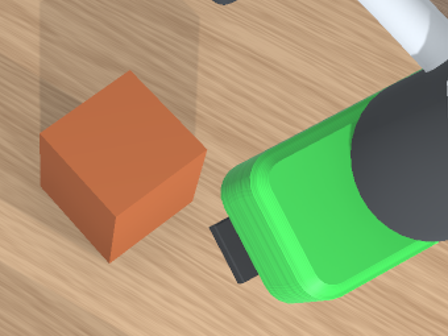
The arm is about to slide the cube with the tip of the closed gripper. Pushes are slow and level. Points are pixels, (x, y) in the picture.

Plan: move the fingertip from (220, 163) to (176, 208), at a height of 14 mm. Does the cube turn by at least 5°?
Yes
